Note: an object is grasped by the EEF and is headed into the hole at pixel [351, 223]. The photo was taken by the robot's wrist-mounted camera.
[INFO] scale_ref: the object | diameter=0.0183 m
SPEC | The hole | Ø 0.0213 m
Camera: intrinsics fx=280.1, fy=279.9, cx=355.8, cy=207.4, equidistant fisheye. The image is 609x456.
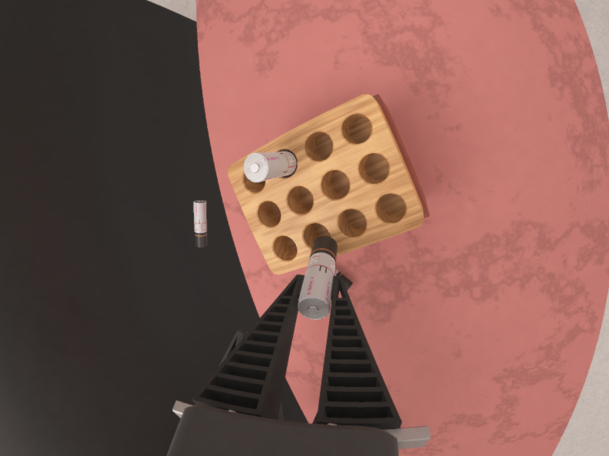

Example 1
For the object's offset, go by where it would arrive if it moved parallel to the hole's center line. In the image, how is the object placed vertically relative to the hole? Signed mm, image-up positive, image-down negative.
-17.6 mm

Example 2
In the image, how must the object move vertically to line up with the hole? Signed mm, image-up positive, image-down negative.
+17.6 mm

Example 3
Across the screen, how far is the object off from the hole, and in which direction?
19.6 mm to the left

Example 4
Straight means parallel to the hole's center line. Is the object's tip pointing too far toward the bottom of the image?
No

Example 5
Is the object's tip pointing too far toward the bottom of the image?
No

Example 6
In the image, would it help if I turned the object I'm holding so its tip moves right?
Yes
